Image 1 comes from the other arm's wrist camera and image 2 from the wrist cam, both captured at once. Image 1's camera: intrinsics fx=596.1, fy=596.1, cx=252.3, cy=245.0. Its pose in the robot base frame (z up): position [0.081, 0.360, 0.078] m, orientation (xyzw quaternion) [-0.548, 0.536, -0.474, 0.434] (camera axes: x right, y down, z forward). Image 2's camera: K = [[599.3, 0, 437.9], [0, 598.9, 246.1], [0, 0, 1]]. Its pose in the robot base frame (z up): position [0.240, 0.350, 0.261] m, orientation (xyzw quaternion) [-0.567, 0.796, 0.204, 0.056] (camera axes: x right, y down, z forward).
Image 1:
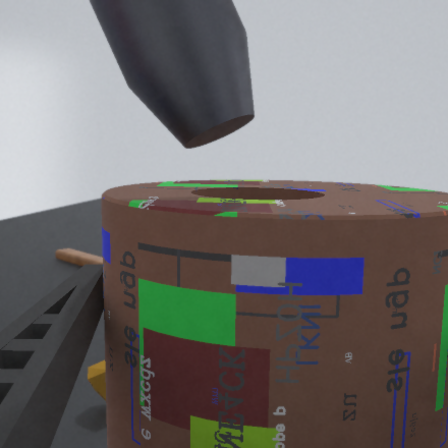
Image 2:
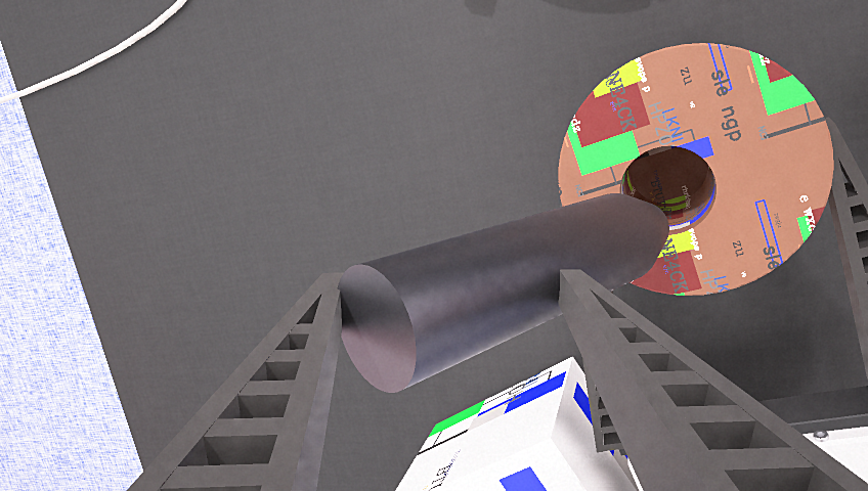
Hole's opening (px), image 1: (257, 193)
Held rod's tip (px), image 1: (219, 132)
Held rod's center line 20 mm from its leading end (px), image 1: (177, 37)
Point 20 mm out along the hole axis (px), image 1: (259, 94)
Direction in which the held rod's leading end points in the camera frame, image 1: [0.41, 0.91, 0.02]
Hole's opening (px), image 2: (666, 191)
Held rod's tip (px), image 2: (645, 227)
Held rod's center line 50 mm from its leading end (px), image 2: (539, 266)
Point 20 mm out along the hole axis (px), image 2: (666, 205)
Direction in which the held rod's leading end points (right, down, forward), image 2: [0.74, -0.21, 0.64]
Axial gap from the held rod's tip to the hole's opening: 12 mm
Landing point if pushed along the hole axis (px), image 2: (647, 217)
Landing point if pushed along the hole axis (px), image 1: (219, 195)
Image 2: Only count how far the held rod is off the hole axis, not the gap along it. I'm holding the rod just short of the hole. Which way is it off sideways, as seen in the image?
Left.
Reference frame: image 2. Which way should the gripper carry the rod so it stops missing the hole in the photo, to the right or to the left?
It should carry it to the right.
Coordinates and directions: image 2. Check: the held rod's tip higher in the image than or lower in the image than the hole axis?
Lower
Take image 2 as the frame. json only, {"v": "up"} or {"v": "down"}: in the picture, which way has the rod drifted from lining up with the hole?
{"v": "down"}
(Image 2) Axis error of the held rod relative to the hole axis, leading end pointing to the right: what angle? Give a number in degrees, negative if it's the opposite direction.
27
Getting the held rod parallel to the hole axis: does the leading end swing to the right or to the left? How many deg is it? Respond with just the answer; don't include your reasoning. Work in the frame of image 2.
Left, 27 deg
